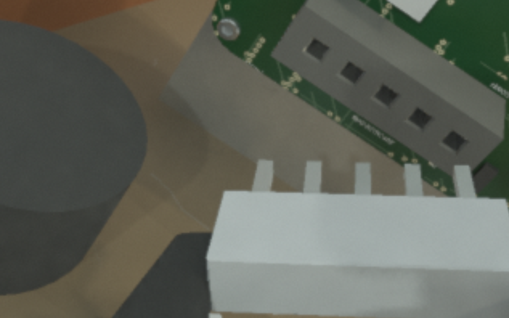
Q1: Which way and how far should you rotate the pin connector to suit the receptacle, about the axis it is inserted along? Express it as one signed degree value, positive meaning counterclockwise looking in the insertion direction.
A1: -32°
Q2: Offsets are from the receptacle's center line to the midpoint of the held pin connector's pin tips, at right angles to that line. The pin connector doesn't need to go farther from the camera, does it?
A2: Yes, it does.
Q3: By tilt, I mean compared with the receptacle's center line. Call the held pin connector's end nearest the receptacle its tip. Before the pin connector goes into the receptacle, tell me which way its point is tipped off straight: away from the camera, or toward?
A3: Away
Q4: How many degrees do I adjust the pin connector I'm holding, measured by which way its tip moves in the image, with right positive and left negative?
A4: 9°
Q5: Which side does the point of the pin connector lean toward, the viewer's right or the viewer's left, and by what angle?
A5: The viewer's left, 9°
